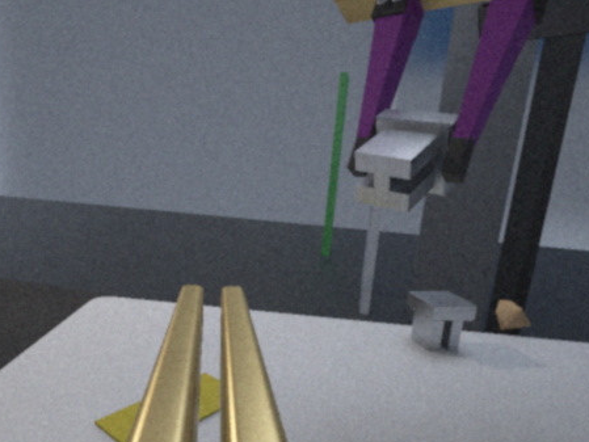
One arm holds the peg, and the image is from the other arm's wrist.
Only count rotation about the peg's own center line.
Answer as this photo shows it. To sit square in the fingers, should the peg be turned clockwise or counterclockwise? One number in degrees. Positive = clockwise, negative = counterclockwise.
-5
